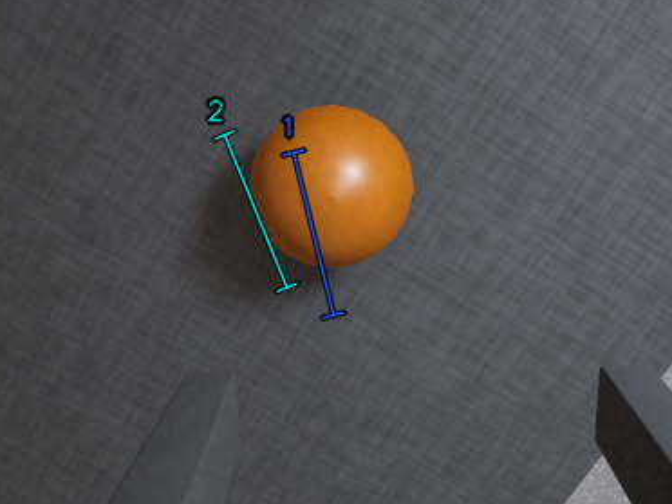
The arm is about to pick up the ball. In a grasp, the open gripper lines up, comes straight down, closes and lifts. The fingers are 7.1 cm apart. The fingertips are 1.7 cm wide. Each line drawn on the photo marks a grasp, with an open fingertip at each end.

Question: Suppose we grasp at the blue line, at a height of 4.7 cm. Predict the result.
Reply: A finger hits the ball on the way in.
